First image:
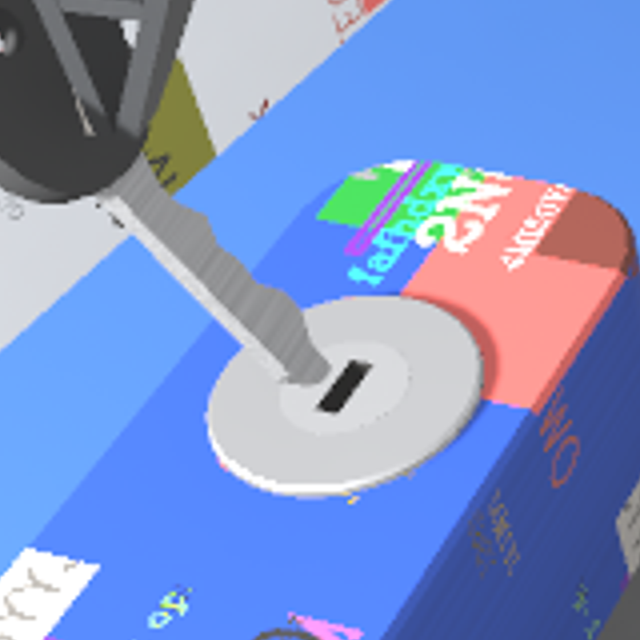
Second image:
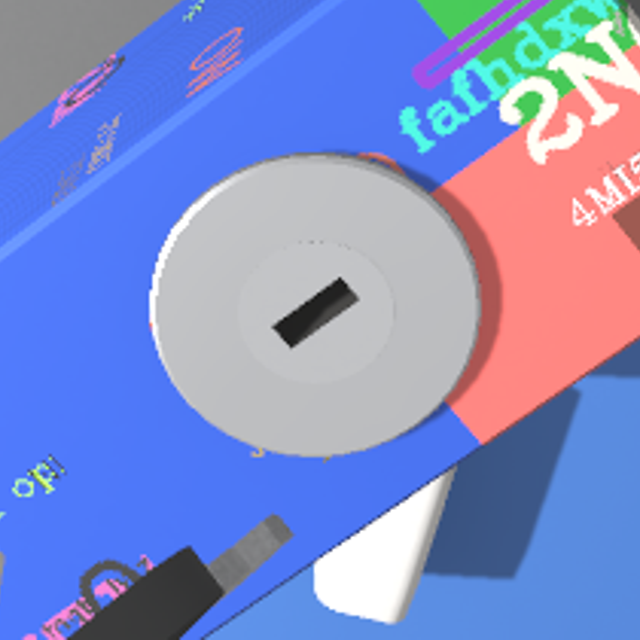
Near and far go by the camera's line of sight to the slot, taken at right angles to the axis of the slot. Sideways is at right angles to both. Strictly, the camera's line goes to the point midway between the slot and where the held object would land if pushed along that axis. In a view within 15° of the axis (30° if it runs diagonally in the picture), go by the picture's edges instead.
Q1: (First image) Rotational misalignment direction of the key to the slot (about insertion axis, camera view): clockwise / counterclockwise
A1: counterclockwise

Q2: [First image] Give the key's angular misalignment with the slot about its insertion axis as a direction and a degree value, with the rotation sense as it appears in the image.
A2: anticlockwise 8 deg

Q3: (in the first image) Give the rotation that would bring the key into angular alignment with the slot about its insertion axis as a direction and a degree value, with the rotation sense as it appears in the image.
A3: clockwise 8 deg

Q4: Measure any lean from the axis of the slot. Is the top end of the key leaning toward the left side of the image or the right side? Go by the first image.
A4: Left side

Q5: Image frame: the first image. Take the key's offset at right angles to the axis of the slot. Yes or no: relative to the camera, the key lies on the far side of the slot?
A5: No

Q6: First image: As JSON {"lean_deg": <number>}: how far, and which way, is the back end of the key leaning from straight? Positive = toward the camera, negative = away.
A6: {"lean_deg": -20}
